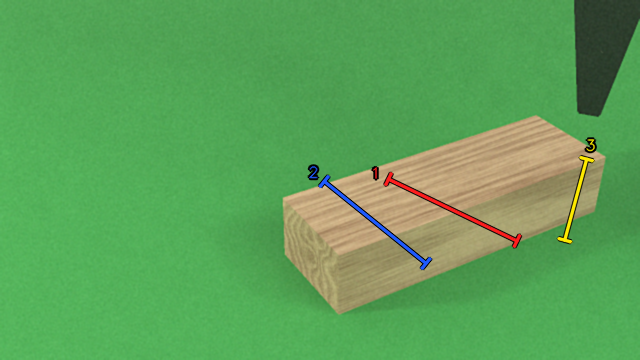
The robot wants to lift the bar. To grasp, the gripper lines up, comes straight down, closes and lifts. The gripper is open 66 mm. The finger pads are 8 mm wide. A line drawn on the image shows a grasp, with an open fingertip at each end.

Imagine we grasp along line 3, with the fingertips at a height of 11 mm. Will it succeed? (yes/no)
no
